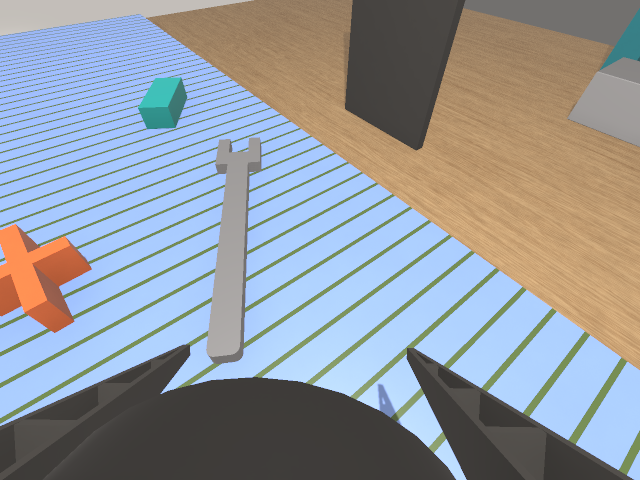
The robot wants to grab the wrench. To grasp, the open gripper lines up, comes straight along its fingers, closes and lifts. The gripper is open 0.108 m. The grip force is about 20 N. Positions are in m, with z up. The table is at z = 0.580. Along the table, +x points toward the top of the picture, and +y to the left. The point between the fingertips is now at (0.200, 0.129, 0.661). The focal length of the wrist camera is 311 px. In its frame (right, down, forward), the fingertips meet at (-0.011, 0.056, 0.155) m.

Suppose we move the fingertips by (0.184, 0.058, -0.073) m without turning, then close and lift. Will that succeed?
Yes.

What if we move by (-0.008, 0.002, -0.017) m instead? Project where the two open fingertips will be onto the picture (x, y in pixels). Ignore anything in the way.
(192, 377) and (398, 381)
